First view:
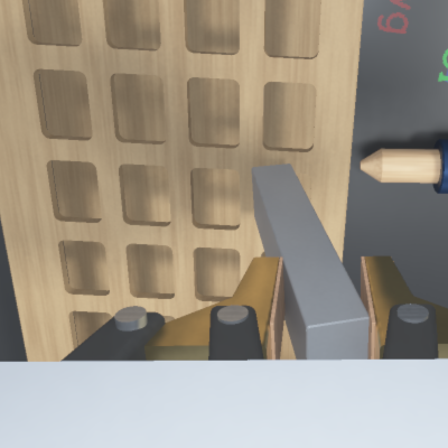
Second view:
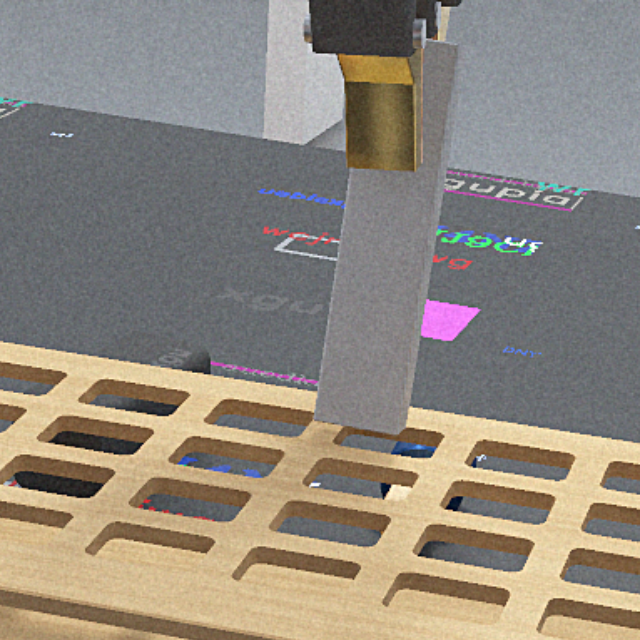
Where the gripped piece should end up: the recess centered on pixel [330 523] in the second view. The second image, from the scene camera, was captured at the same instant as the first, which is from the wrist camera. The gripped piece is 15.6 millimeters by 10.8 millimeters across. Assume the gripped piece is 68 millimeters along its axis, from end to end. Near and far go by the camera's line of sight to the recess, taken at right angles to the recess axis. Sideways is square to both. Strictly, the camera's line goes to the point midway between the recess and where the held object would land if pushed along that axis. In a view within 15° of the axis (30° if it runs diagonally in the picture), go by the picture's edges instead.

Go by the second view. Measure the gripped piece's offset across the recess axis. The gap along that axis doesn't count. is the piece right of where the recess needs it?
yes
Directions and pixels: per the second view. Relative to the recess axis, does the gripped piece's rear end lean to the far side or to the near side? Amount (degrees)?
13° to the far side
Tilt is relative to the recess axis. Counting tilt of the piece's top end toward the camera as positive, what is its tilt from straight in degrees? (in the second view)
-13°
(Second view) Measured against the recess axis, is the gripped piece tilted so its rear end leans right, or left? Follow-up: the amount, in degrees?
5° right
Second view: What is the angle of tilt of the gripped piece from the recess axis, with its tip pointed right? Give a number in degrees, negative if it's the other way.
-5
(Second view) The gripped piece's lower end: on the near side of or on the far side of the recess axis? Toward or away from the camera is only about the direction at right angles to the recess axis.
far side
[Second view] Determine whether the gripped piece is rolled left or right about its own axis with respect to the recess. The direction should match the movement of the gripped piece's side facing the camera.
right
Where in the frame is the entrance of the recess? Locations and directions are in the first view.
[145, 196]
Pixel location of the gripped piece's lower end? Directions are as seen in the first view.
[272, 191]
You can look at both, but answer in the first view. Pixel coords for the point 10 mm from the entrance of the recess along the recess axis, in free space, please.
[134, 210]
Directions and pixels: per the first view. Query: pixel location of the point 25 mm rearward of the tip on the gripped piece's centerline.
[289, 235]
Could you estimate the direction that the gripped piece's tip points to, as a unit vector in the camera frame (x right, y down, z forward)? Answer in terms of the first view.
[-0.22, -0.43, 0.88]
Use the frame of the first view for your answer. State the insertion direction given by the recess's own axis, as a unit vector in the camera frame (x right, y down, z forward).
[0.02, -0.40, 0.92]
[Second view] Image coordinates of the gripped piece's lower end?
[359, 424]
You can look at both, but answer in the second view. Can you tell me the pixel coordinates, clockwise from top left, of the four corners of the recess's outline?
[289, 498], [394, 516], [373, 548], [265, 530]
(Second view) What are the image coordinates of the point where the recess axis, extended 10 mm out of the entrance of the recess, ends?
[333, 468]
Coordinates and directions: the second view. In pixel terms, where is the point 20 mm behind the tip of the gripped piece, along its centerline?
[376, 314]
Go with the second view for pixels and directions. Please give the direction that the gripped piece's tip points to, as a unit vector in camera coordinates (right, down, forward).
[-0.16, 0.96, 0.25]
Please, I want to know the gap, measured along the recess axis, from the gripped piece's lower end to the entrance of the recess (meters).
0.003
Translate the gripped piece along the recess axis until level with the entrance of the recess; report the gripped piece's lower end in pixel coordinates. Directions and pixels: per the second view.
[358, 441]
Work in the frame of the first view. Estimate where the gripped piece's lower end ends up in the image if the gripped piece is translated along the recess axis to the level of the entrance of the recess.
[273, 187]
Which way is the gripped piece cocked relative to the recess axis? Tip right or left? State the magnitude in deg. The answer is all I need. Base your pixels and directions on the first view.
13° left
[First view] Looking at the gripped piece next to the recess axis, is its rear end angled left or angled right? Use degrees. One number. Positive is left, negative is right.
-13
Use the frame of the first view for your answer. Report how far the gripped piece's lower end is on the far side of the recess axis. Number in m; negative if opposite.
-0.019
